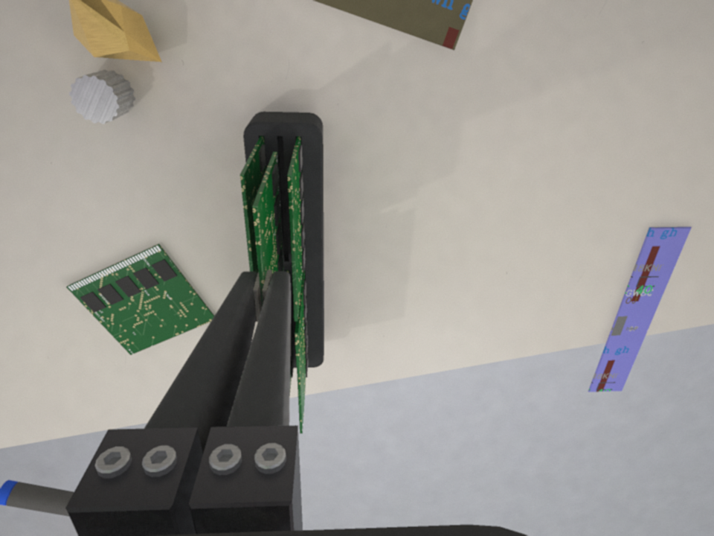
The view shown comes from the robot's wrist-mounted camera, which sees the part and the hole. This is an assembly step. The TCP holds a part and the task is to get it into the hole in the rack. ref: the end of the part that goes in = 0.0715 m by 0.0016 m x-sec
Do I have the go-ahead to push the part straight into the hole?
Yes. It's lined up and straight, so slide it straight in.

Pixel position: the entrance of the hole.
(283,203)

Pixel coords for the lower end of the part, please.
(279,223)

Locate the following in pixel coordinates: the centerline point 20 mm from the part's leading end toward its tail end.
(275,241)

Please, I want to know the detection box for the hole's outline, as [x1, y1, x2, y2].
[277, 136, 289, 261]

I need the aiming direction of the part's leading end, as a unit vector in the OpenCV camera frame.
[-0.05, -0.50, 0.86]

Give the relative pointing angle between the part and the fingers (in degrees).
1

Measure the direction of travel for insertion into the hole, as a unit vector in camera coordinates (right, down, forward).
[-0.05, -0.50, 0.86]

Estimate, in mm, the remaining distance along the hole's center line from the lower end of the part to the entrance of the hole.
26.4 mm

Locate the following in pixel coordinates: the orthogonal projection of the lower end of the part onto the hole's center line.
(278,223)

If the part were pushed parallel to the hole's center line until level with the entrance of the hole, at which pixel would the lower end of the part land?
(284,203)
